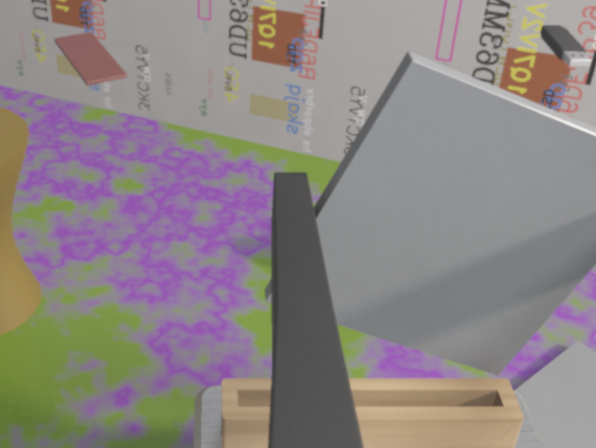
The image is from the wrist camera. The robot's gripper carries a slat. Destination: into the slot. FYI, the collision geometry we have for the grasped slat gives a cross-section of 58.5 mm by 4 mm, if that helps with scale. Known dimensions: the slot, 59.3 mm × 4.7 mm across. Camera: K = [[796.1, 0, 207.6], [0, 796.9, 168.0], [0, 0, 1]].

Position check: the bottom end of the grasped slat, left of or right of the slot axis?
right

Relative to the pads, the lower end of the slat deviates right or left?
left

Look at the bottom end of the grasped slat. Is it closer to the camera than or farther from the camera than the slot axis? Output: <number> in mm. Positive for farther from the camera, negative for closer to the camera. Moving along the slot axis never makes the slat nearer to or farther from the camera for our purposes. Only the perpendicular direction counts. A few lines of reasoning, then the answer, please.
Lower end at [383, 334], slot at [369, 398]
Gap along the axis ≈ 13.3 mm
Pushed straight in, it lands at [376, 375]
Its miss has a component of 23.5 px farther from the camera
Scale that way ≈ 3.28 px/mm
Offset = 23.5 / 3.28 = 7.2 mm
Final answer: 7.2

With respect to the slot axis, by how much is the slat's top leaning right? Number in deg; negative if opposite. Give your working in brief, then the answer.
Lower end at [383, 334]
50 mm back along its center line: [512, 159]
If it were straight, that would be at [415, 141]
The difference has a component of 101.3 px right
At about 5.49 px/mm, that's 101.3 / 5.49 = 18.5 mm
Its top leans asin(18.5 / 50) = 22° that way, so its lower end points left
Final answer: 22

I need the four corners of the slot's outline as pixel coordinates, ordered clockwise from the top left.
[237, 390], [497, 390], [504, 406], [238, 406]

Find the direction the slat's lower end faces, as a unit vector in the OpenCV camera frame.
[-0.38, 0.77, 0.50]

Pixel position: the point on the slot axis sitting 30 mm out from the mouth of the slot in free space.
[385, 298]

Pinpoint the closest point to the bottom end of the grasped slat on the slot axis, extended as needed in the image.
[376, 356]

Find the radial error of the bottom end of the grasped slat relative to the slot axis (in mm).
7.2 mm
